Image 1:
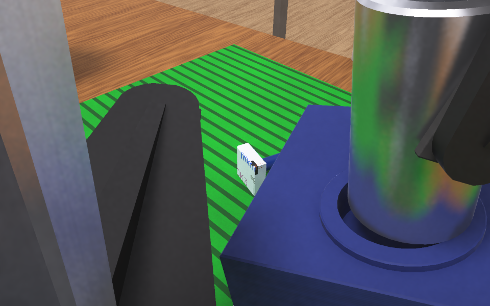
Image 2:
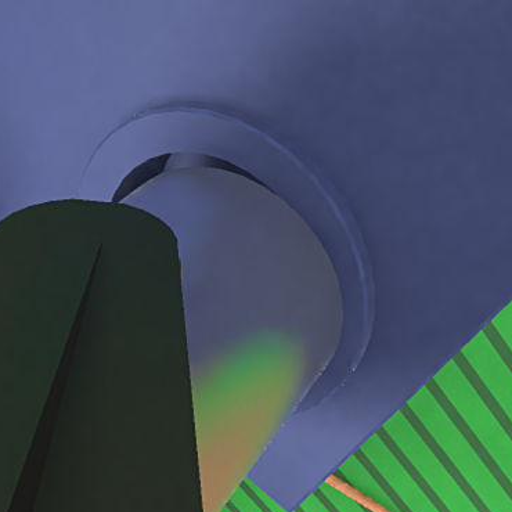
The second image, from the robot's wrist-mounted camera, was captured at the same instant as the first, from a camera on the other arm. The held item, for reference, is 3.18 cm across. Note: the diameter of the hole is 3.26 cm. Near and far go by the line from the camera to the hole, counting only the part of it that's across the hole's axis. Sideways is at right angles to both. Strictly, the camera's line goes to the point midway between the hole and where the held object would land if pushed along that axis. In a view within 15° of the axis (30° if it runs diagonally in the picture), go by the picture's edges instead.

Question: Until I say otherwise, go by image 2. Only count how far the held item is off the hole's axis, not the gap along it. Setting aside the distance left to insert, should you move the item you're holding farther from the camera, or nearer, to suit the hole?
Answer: Farther
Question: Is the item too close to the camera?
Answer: Yes.
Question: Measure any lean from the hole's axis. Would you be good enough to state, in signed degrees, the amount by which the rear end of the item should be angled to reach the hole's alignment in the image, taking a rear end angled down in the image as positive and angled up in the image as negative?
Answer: -3°
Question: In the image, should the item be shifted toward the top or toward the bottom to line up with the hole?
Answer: Toward the top
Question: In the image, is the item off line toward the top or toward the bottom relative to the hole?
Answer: Toward the bottom
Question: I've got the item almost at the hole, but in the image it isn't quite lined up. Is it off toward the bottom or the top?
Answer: bottom
